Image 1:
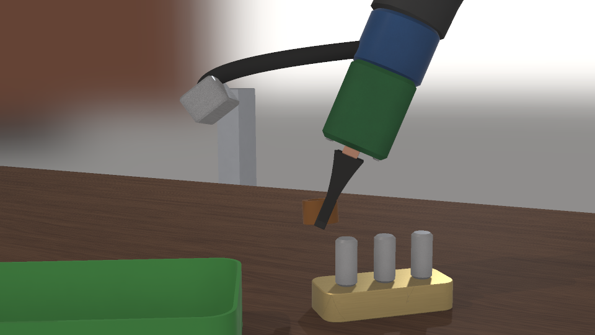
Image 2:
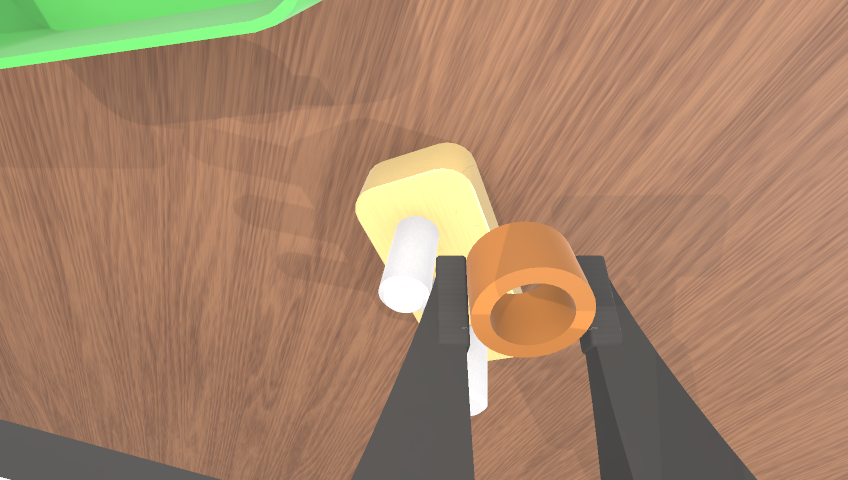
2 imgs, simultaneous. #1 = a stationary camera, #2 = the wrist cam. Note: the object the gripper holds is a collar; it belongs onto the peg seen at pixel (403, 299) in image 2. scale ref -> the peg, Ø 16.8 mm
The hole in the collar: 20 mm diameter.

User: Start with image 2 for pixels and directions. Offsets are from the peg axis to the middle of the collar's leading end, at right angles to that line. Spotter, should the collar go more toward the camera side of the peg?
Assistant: No
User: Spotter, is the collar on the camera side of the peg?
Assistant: Yes
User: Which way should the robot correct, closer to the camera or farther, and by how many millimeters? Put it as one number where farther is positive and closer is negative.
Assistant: +21.9 mm
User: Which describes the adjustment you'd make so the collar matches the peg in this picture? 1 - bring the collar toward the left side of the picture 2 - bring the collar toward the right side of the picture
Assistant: 1
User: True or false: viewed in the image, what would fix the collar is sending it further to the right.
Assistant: False
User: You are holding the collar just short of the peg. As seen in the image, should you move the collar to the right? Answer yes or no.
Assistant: No
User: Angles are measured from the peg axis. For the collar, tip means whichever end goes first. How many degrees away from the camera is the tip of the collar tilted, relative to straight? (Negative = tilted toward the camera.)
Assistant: 4°
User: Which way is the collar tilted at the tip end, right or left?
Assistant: Left
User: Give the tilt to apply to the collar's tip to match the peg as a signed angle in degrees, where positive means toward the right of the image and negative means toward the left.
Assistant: +6°
